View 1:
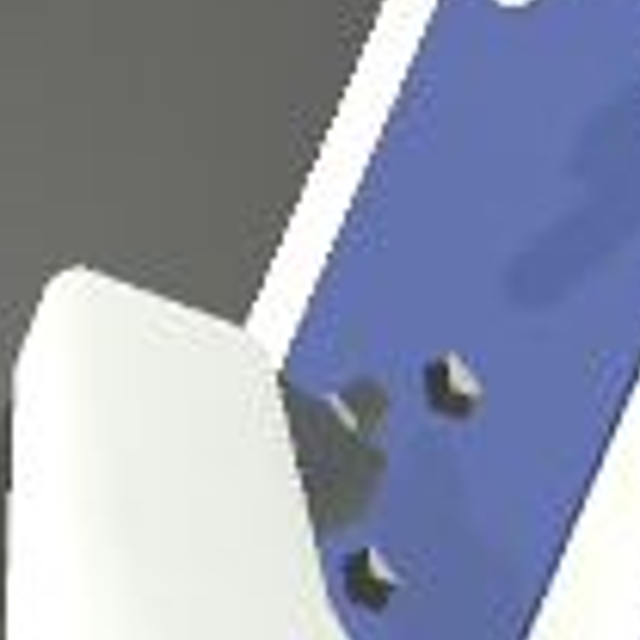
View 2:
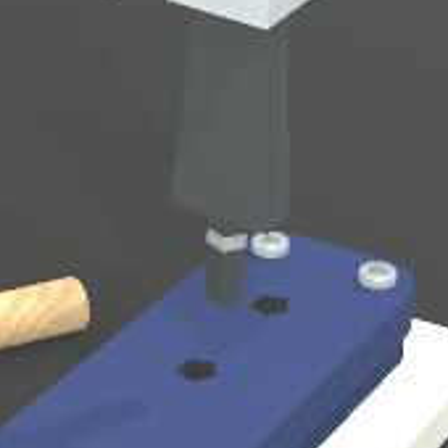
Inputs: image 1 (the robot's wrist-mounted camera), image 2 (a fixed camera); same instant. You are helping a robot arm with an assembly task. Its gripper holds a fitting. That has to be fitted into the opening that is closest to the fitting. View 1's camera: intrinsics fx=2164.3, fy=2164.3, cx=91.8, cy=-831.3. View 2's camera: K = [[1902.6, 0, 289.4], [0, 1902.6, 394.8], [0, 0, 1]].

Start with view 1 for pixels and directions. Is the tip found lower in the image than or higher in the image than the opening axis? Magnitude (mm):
Higher, 1.2 mm
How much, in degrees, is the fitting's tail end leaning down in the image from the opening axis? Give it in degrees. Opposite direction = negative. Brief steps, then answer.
Tip at (371, 401)
10 mm back along its center line: (321, 429)
If it were straight, that would be at (326, 438)
The difference has a component of 7.9 px up in the image
At about 13.98 px/mm, that's 7.9 / 13.98 = 0.6 mm
Its tail end leans asin(0.6 / 10) = 3° that way, so its tip points down in the image
Final answer: -3
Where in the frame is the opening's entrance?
(449, 387)
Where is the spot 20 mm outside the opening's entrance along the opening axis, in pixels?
(366, 459)
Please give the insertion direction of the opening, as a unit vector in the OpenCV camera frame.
[0.47, 0.20, 0.86]
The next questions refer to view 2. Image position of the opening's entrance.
(197, 369)
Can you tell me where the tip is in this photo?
(224, 300)
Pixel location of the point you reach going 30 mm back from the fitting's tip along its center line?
(237, 67)
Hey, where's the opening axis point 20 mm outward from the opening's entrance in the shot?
(197, 222)
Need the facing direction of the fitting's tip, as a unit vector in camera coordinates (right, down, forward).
[-0.07, 0.80, 0.59]
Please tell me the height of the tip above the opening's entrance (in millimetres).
10.5 mm
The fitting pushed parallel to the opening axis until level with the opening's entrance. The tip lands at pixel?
(223, 376)
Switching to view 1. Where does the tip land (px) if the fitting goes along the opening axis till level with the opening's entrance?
(414, 366)
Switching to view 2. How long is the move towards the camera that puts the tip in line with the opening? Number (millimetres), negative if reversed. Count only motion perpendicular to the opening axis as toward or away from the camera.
-1.4
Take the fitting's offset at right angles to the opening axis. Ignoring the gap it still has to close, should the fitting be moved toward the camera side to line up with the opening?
No
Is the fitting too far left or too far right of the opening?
right
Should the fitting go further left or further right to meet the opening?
left
